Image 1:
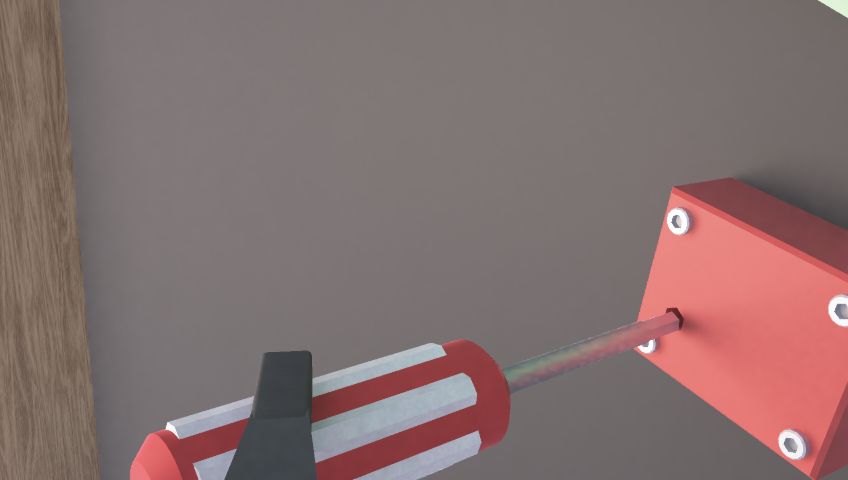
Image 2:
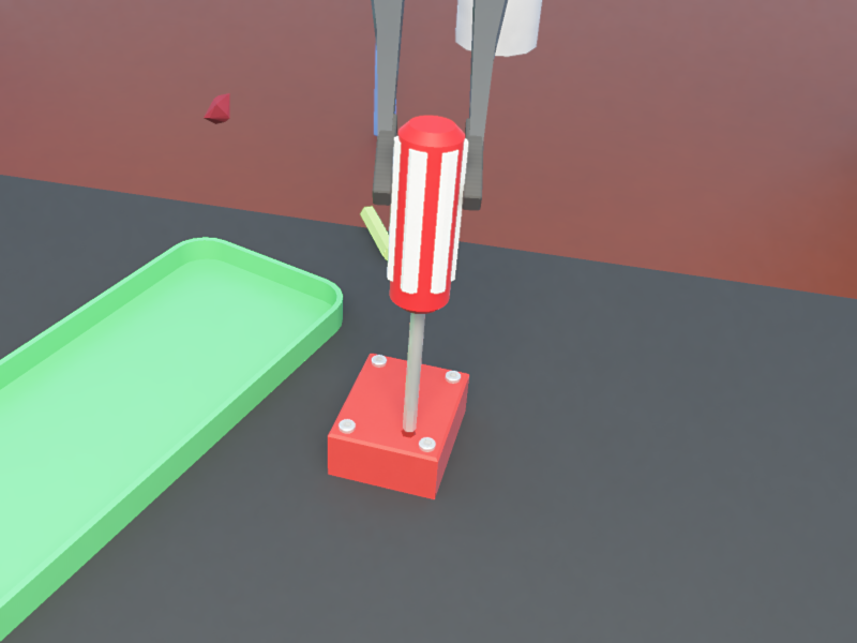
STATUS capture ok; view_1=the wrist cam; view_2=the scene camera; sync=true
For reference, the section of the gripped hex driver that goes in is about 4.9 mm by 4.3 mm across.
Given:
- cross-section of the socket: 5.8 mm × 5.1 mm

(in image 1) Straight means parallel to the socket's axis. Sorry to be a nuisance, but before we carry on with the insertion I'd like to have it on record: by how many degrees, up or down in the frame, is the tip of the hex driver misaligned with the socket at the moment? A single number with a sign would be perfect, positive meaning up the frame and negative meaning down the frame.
+3°

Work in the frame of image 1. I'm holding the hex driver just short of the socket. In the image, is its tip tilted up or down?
Up

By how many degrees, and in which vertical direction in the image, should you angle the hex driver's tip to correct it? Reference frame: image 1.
3° down

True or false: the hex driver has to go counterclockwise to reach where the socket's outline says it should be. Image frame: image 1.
False.

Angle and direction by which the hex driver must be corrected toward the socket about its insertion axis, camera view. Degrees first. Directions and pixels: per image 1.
13° clockwise

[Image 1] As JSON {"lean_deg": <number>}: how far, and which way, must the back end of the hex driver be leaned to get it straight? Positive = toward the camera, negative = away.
{"lean_deg": -3}

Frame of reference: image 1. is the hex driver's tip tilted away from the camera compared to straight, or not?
yes

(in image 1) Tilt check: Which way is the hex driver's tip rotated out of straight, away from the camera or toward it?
The tip is rotated 3° away from the camera.
